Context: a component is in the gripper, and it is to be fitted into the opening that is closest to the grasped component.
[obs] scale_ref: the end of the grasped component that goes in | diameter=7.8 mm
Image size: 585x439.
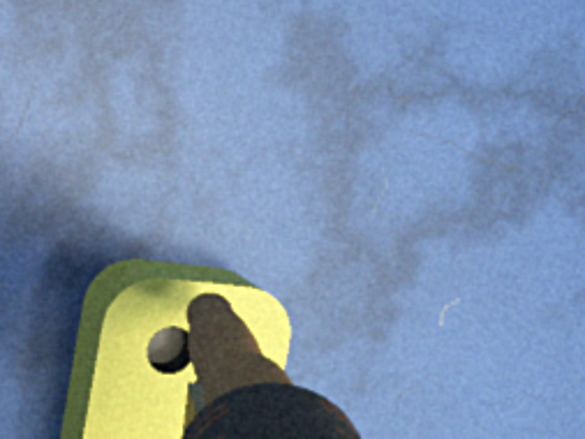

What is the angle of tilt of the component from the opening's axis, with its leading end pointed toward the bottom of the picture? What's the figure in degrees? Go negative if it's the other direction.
-2
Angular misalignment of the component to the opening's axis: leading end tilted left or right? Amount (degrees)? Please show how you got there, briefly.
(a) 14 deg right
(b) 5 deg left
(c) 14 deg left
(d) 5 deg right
Leading end at [209, 313]
30 mm back along its center line: [237, 387]
If it were straight, that would be at [289, 378]
The difference has a component of 48.6 px left
At about 6.84 px/mm, that's 48.6 / 6.84 = 7.1 mm
Its back end leans asin(7.1 / 30) = 14° that way, so its leading end points right
So: a
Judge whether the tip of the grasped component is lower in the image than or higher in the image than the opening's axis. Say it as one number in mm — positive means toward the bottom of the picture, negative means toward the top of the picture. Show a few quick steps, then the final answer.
Leading end at [209, 313], opening at [171, 350]
Gap along the axis ≈ 9.6 mm
Pushed straight in, it lands at [189, 297]
Its miss has a component of 52.6 px toward the top of the picture
Scale that way ≈ 5.43 px/mm
Offset = 52.6 / 5.43 = 9.7 mm
So: -9.7
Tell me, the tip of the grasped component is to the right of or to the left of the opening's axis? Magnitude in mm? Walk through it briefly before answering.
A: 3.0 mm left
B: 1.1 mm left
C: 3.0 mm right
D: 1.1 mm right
Leading end at [209, 313], opening at [171, 350]
Gap along the axis ≈ 9.6 mm
Pushed straight in, it lands at [189, 297]
Its miss has a component of 16.3 px right
Scale that way ≈ 5.44 px/mm
Offset = 16.3 / 5.44 = 3.0 mm
So: C
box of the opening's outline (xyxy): [147, 327, 194, 373]
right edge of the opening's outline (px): [194, 349]
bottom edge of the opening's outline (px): [170, 373]
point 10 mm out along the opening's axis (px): [191, 370]
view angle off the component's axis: 21 deg
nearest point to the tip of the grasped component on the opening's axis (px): [190, 369]
